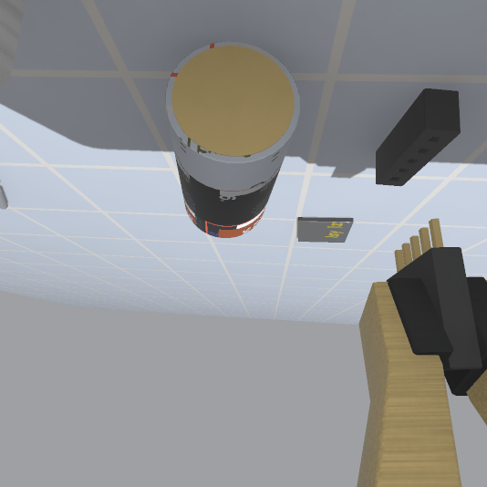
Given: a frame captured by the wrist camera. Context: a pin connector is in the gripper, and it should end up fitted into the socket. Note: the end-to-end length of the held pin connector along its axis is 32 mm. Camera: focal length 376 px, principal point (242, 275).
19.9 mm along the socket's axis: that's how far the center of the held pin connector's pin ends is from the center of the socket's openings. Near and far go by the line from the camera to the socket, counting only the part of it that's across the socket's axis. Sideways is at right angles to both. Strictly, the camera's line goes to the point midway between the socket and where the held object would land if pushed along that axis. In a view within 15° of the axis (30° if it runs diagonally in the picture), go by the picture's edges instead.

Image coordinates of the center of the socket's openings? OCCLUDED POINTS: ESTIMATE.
(412, 161)
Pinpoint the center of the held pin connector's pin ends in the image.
(414, 236)
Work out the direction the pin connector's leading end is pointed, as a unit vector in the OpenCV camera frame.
[-0.02, -0.96, 0.27]
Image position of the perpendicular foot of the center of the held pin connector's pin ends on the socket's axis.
(413, 236)
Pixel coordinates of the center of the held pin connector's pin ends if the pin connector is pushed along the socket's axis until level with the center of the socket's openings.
(412, 161)
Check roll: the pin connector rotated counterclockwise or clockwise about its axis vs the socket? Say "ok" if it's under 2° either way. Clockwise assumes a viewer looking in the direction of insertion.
counterclockwise
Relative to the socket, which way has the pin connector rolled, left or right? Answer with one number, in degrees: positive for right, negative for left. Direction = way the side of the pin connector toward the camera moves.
-3.6
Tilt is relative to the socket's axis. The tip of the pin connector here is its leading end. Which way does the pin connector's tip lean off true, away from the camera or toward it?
Away
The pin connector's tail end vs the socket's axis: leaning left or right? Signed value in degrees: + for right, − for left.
+6.1
